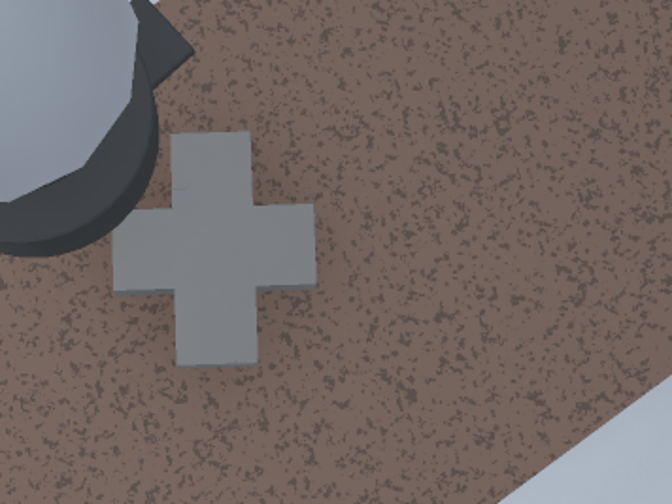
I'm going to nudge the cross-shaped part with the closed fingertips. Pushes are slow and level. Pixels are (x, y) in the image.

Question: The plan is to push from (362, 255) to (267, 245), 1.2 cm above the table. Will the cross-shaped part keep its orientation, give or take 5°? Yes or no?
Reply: Yes
